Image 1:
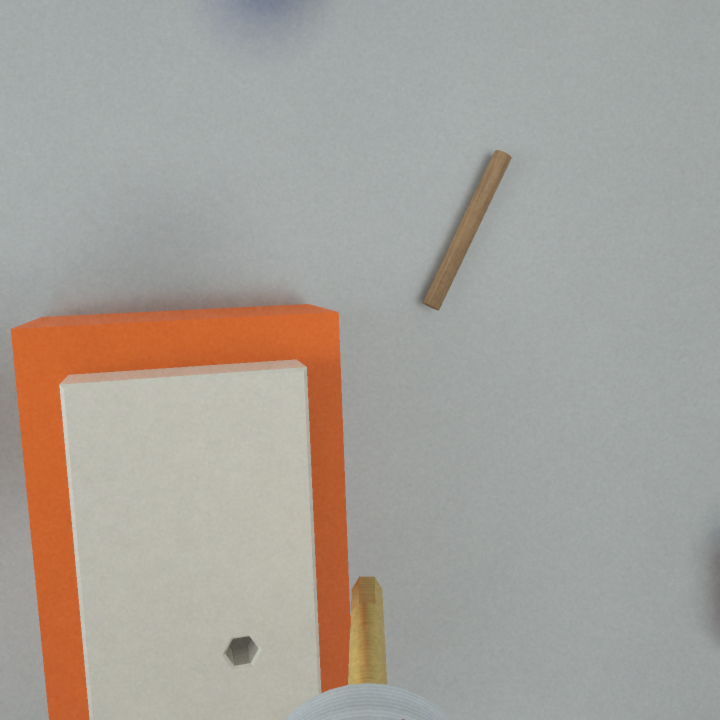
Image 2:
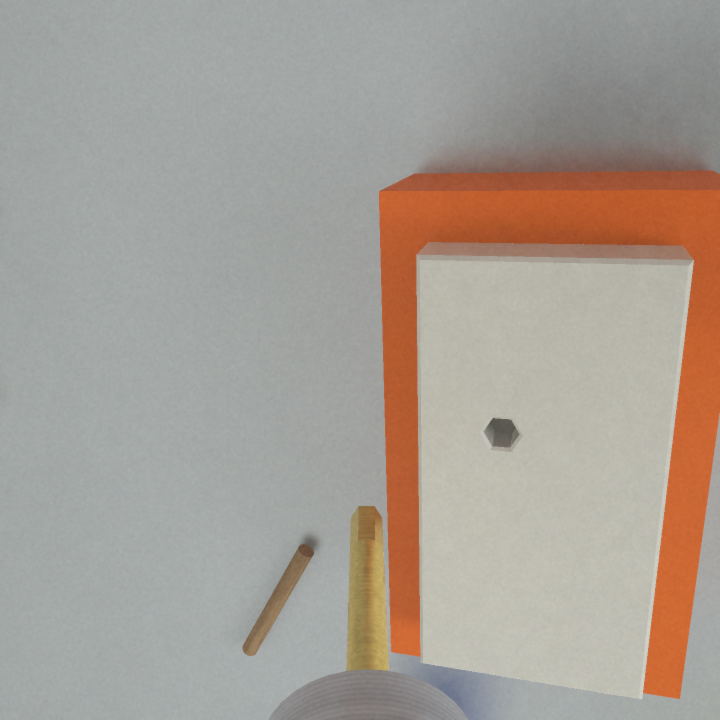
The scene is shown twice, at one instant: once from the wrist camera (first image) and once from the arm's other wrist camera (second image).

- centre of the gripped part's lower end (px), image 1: (367,588)
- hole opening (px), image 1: (242,652)
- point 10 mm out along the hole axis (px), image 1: (248,684)
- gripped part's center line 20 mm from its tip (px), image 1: (367,653)
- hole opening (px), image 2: (501,434)
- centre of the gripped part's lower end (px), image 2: (366,516)
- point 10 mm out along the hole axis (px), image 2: (495,463)
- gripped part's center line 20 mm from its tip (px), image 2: (367,597)
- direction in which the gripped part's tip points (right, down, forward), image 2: [0.00, -0.33, 0.94]
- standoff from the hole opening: 8.7 mm
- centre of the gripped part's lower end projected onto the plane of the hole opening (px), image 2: (379,489)
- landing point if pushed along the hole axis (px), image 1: (354,567)
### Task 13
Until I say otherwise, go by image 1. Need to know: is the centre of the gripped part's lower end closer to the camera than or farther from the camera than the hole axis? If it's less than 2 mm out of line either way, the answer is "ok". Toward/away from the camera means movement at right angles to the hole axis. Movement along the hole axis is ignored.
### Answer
closer
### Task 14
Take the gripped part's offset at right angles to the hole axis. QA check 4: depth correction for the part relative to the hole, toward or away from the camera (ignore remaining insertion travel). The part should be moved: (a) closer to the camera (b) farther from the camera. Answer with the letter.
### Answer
b
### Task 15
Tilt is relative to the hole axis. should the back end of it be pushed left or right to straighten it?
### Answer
right
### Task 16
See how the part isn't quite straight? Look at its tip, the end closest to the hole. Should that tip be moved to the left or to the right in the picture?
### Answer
Left
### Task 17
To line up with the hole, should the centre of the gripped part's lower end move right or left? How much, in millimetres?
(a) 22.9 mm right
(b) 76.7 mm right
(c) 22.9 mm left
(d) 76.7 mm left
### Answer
c
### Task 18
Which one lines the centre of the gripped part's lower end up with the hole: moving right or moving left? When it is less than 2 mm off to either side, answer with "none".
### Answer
left
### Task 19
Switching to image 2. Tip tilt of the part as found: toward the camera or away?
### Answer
As found, the tip is tilted 4.4° away from the camera.
